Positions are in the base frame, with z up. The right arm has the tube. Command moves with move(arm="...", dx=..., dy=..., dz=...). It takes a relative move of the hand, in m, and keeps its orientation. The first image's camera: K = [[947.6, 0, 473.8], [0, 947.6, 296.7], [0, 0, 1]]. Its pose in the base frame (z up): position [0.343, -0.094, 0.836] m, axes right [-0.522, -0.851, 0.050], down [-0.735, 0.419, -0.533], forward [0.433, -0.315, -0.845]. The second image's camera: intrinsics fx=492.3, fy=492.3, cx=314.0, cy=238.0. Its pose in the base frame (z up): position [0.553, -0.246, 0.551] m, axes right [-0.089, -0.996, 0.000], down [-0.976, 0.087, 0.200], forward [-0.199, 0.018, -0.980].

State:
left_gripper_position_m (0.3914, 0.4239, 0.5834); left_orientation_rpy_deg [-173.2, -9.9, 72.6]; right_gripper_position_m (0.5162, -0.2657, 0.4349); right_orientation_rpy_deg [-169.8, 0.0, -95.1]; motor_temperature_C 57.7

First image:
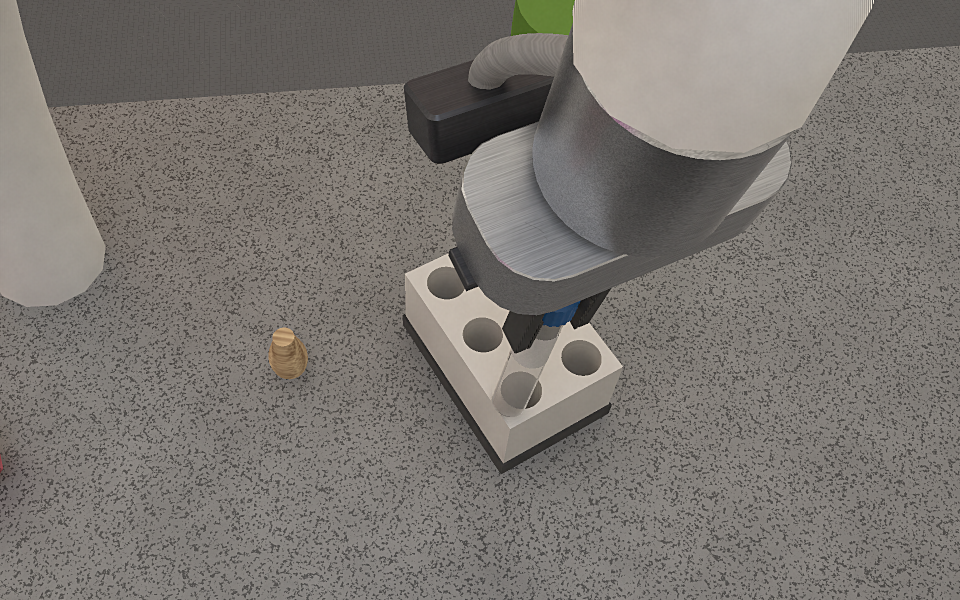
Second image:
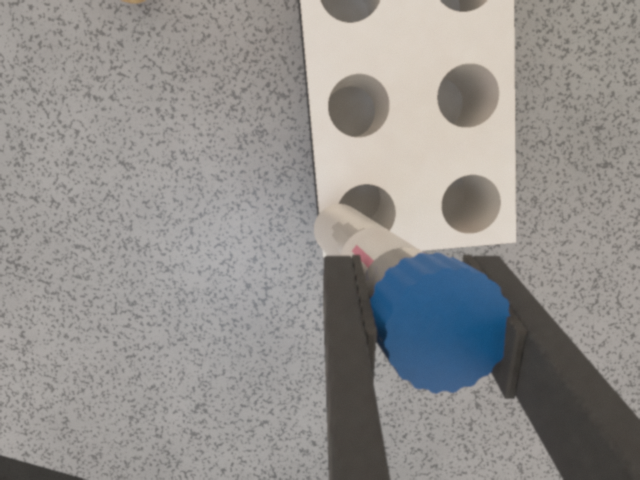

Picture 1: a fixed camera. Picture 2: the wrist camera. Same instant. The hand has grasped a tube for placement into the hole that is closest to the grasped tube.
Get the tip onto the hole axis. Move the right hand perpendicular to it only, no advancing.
move(arm="right", dx=0.0042, dy=-0.0117, dz=0.0000)
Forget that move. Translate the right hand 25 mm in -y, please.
move(arm="right", dx=0.0000, dy=-0.0250, dz=0.0000)
